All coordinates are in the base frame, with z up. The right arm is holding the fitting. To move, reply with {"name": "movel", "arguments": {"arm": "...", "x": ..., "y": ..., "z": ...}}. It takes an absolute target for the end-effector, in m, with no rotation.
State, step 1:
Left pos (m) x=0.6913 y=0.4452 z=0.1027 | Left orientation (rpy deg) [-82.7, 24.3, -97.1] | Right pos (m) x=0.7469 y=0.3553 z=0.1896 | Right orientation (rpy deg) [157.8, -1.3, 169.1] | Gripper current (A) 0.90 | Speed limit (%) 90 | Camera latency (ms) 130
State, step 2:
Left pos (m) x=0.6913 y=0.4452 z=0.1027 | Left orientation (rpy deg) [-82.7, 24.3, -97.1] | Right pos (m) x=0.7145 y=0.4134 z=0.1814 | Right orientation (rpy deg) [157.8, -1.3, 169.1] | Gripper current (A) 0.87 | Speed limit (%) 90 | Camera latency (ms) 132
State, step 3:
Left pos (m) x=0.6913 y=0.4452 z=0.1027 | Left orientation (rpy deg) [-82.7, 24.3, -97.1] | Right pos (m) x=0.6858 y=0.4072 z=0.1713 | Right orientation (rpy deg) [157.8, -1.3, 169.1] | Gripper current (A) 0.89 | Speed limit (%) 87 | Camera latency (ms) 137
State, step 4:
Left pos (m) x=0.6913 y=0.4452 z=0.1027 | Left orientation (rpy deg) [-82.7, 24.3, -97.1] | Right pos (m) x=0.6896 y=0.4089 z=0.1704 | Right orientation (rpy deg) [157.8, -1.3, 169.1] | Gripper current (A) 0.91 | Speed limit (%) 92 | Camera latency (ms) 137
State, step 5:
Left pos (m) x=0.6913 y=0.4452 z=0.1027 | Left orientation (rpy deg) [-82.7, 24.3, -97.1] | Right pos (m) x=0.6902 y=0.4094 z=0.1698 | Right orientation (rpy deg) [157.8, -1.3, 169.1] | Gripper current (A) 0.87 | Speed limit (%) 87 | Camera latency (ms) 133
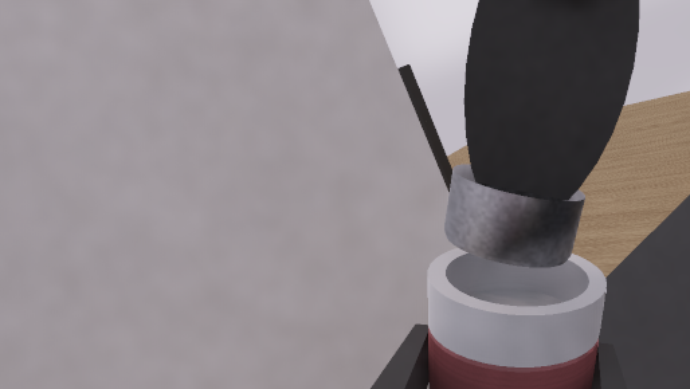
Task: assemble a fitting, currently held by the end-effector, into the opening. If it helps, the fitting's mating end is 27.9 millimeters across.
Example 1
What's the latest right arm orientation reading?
[157.8, -1.3, 169.1]
